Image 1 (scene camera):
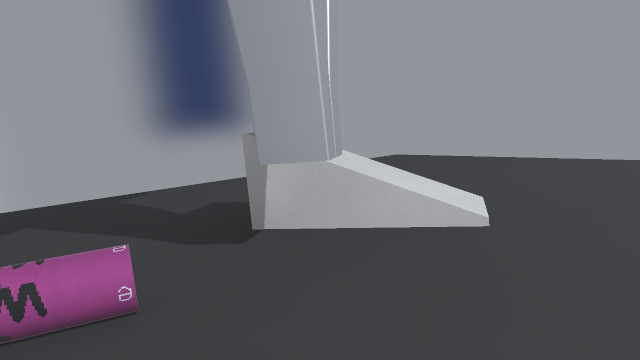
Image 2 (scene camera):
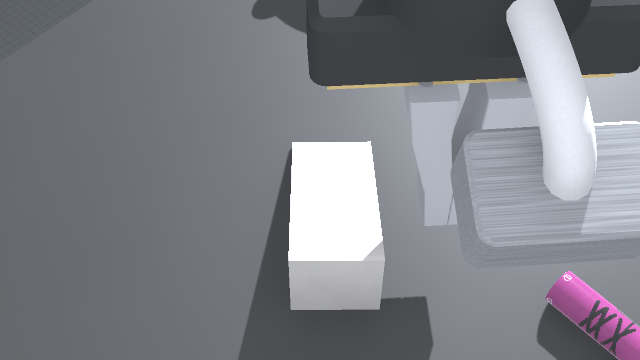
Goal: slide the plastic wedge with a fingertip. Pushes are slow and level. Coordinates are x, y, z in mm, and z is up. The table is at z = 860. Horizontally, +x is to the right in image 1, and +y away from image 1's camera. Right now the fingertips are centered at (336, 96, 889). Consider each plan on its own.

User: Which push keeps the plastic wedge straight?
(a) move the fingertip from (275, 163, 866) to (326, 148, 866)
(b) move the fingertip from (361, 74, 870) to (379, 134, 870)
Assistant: (a)
